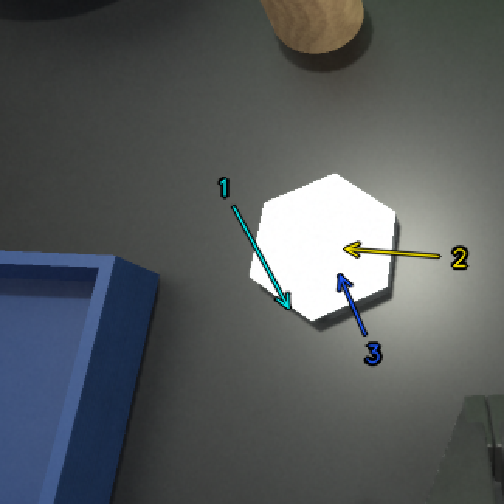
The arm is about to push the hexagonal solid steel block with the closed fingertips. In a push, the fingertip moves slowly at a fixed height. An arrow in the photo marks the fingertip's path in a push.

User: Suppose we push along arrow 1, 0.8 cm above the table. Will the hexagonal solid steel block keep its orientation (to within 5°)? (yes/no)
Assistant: no
